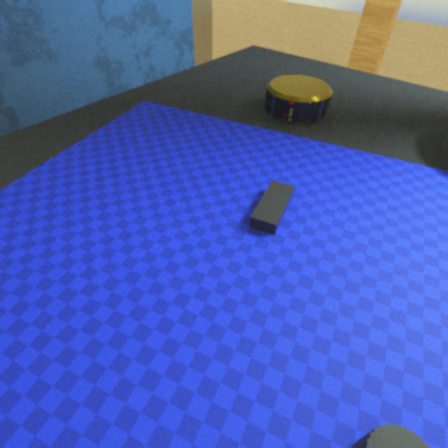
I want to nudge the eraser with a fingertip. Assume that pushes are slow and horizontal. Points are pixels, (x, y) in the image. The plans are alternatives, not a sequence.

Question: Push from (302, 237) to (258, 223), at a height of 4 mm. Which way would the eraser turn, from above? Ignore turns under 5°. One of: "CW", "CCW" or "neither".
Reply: CW

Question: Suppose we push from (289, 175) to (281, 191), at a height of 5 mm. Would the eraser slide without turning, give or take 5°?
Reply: Yes

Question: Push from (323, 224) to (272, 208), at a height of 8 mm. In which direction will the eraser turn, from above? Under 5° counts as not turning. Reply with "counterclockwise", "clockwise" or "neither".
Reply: clockwise

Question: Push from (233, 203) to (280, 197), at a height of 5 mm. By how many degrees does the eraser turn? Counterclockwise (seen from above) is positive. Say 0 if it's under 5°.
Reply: -22

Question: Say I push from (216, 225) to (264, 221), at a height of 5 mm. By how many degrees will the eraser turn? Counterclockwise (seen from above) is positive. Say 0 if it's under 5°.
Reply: 22

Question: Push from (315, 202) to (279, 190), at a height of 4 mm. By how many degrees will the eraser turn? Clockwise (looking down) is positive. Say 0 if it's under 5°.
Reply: -27
